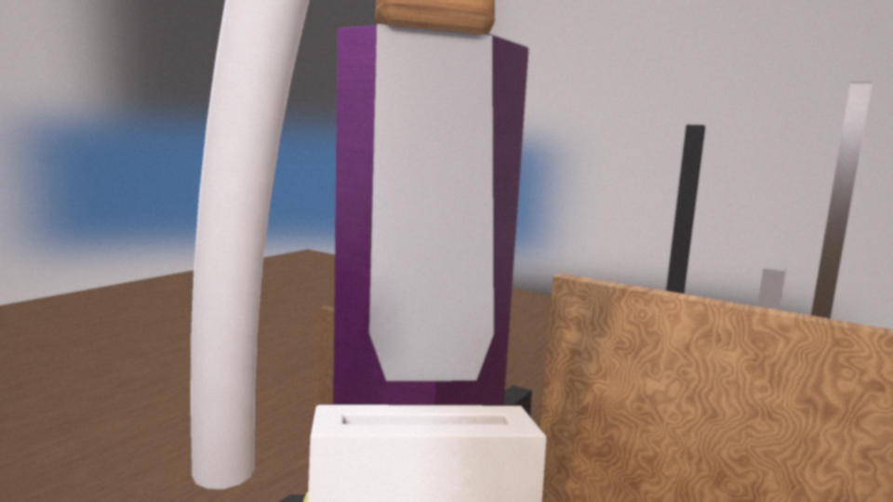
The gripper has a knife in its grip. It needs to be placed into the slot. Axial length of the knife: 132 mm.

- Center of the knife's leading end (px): x=431, y=380
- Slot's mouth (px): x=426, y=418
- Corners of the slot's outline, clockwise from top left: x=343, y=413, x=503, y=414, x=510, y=423, x=342, y=423
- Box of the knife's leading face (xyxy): [386, 380, 475, 380]
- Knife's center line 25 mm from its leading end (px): x=433, y=237
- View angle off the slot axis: 71 degrees
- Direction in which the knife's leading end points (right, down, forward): [-0.01, 0.99, -0.15]
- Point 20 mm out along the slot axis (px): x=433, y=286
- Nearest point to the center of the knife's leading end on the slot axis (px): x=427, y=406
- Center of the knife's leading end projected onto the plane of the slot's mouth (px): x=431, y=391
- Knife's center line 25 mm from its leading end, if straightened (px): x=439, y=235
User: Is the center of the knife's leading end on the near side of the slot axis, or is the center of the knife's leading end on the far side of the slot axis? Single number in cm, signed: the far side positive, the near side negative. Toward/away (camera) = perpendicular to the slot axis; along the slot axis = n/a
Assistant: 1.39
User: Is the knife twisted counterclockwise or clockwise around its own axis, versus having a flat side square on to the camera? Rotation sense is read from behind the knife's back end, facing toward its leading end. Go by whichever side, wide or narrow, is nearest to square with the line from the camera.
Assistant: Counterclockwise
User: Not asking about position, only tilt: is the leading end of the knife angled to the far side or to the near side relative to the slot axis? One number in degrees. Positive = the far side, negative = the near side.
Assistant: -13
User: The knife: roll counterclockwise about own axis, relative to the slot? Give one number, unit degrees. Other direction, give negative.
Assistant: 1
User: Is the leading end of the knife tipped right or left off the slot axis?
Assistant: Right
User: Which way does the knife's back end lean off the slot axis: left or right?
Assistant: Left
